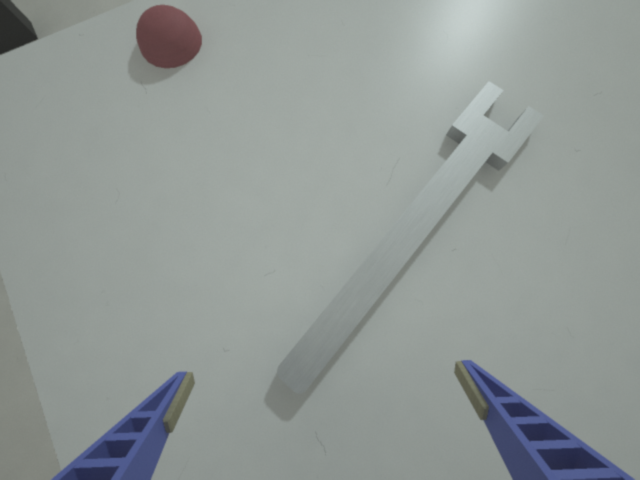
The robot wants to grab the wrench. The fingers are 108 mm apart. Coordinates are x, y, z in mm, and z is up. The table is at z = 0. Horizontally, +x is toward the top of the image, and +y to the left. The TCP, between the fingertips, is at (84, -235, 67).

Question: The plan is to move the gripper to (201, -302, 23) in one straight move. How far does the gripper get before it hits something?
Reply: All the way

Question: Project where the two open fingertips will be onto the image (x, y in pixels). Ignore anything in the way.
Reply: (343, 169) and (511, 163)

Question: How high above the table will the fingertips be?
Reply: 23 mm
